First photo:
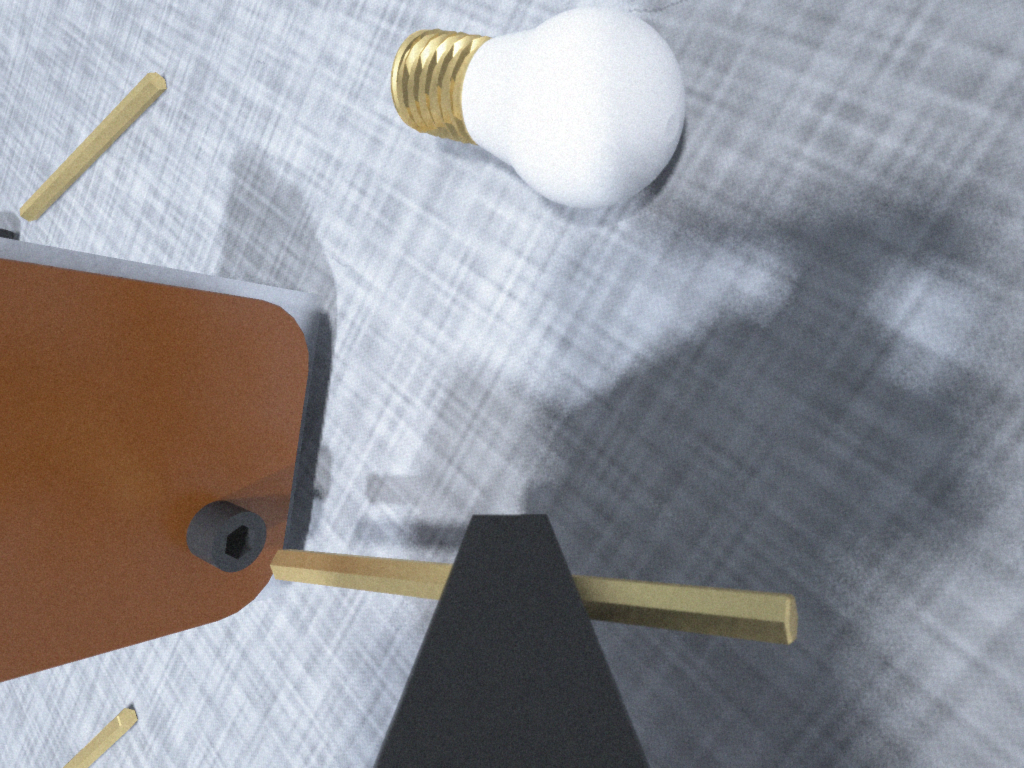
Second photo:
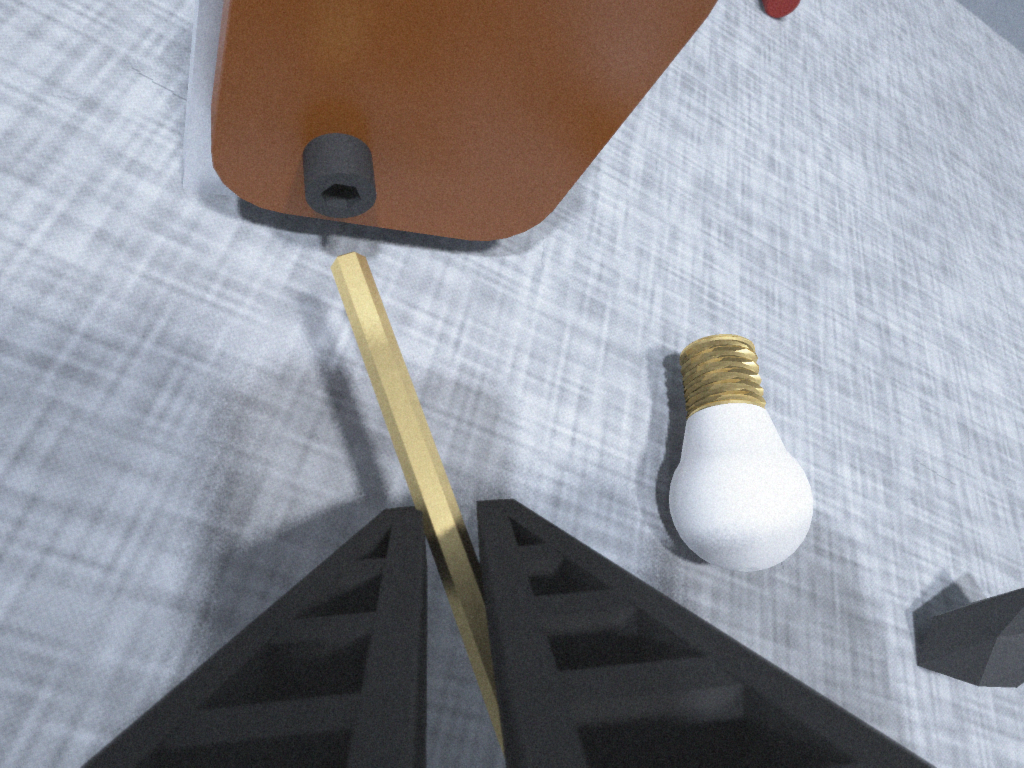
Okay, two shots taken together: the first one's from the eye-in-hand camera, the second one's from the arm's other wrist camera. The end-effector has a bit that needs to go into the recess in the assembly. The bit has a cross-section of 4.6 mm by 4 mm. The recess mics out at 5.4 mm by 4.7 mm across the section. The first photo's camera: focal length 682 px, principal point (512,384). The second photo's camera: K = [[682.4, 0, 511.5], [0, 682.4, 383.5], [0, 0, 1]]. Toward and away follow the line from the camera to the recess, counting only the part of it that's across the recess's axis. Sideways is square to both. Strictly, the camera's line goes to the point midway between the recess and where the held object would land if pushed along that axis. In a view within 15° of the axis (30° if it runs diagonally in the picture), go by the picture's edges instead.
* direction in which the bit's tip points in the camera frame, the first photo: [-0.84, 0.07, 0.54]
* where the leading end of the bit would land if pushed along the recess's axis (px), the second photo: (341,195)
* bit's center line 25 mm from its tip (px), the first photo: (417,578)
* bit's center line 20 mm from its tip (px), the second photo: (398,402)
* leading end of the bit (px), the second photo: (347,260)
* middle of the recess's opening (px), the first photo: (240,542)
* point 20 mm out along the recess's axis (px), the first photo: (329,586)
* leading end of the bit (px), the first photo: (282,563)
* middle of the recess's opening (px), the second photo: (341,196)
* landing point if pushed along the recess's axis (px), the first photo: (238,542)
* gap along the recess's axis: 1.0 cm
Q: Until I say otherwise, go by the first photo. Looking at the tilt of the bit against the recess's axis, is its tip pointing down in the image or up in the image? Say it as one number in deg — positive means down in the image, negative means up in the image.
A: 12
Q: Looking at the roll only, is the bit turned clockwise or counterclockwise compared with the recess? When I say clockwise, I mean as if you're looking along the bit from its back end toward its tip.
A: counterclockwise
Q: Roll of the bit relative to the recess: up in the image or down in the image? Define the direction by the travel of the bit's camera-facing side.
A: down
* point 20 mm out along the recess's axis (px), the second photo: (353,328)
